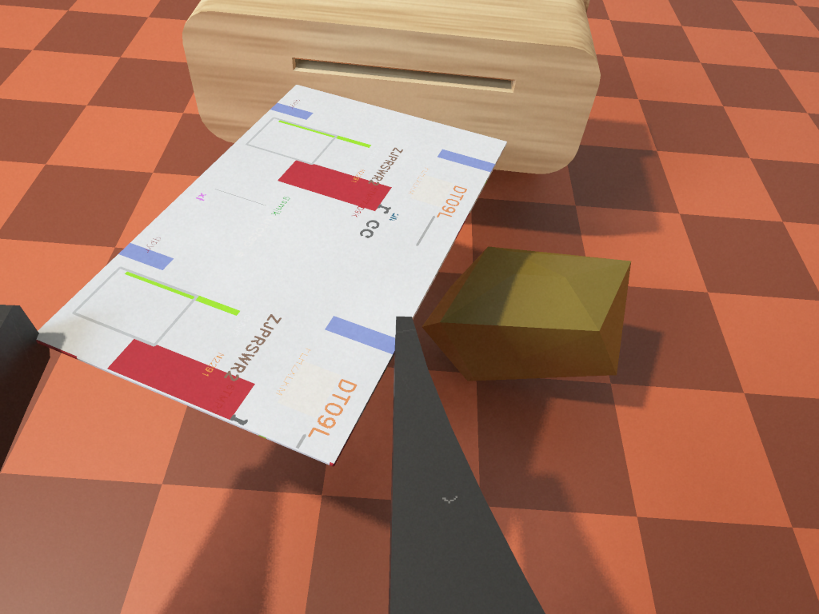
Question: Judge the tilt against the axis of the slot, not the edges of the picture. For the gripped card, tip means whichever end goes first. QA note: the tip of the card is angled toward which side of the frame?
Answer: Right

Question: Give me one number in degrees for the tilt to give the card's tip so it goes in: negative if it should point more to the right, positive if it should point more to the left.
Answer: +18°

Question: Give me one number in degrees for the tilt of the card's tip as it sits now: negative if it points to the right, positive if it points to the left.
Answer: -18°
